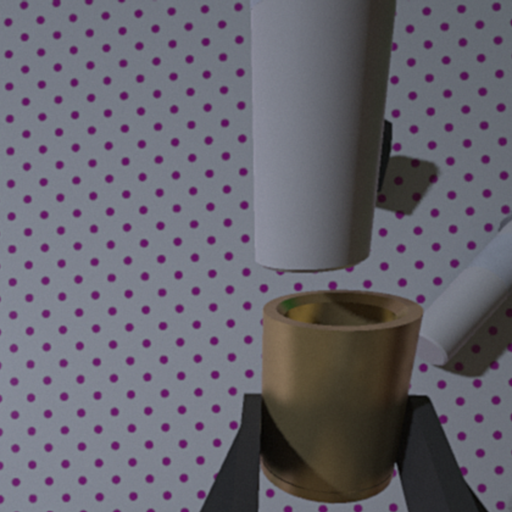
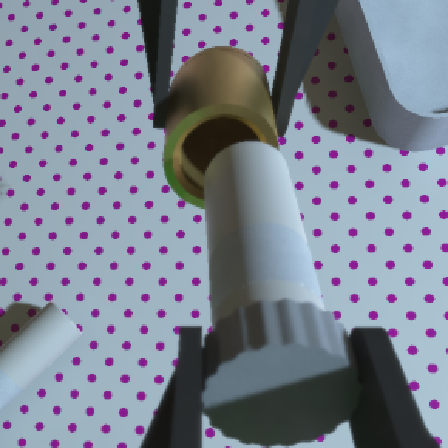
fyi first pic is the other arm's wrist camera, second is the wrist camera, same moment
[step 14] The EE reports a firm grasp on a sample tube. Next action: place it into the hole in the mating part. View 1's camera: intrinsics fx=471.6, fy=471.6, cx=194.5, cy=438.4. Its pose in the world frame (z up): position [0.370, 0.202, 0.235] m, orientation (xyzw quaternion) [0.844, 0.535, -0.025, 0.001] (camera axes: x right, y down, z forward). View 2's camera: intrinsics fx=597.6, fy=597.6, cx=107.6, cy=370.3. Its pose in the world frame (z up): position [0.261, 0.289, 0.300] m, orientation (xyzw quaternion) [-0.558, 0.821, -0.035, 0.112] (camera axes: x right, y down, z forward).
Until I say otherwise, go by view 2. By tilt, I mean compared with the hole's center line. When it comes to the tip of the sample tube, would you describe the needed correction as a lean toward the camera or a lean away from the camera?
Toward
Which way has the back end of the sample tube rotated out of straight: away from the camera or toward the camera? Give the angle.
Toward the camera, 2°
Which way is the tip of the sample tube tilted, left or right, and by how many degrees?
Left, 2 degrees
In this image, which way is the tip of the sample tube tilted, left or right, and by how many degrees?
Left, 2 degrees
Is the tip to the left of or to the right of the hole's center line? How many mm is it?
Right, 7.4 mm
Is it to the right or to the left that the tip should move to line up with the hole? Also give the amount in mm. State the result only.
Left, 7.4 mm
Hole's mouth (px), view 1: [340, 307]
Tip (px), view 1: [310, 260]
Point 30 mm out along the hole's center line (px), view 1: [354, 161]
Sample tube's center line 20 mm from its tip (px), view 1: [315, 159]
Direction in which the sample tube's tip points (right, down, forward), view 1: [0.09, 0.84, 0.53]
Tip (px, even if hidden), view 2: [245, 179]
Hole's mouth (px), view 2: [220, 160]
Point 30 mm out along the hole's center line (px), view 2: [221, 214]
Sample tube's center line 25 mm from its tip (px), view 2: [252, 224]
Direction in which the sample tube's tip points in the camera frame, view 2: [0.08, -0.72, 0.69]
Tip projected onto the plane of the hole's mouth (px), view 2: [243, 161]
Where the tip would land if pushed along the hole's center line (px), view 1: [307, 308]
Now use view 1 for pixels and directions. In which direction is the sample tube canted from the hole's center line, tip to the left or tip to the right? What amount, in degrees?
Right, 1 degree
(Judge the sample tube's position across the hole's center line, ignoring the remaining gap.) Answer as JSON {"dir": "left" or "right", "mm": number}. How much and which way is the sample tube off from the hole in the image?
{"dir": "left", "mm": 7.4}
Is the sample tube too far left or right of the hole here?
left
